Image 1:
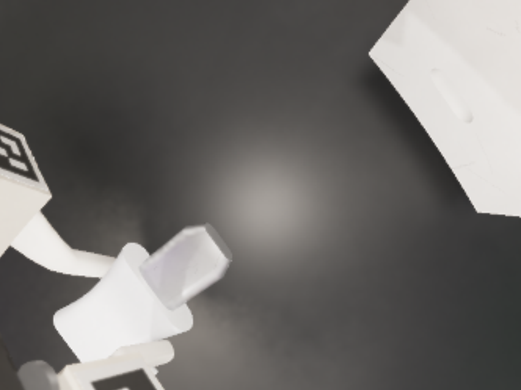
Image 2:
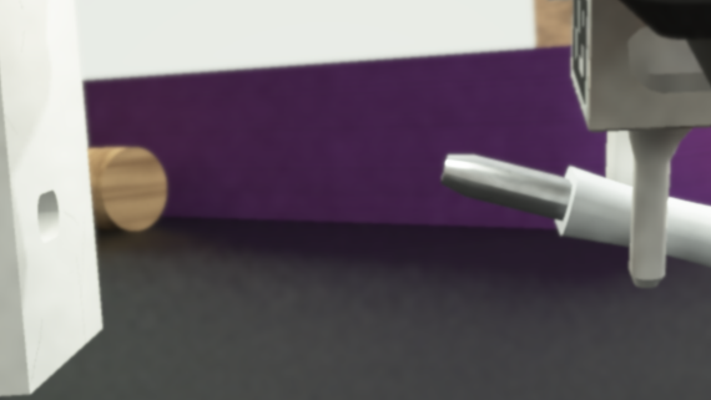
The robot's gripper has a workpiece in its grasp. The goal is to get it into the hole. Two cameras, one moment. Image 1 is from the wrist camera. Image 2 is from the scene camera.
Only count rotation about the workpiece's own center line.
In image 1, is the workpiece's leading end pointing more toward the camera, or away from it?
toward
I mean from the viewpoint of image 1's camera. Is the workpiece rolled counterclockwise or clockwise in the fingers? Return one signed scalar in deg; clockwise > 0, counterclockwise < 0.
-17
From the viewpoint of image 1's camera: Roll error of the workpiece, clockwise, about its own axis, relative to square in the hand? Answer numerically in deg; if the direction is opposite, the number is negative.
-17
